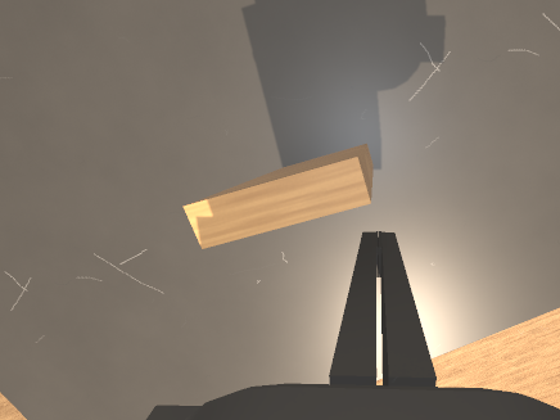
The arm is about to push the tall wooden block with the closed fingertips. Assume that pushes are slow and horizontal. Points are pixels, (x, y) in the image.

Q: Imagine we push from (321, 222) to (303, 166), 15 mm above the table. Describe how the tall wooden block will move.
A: It slides, and turns clockwise by about 40° (seen from above).

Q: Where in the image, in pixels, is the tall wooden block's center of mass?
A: (311, 179)

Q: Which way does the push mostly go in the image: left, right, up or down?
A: up
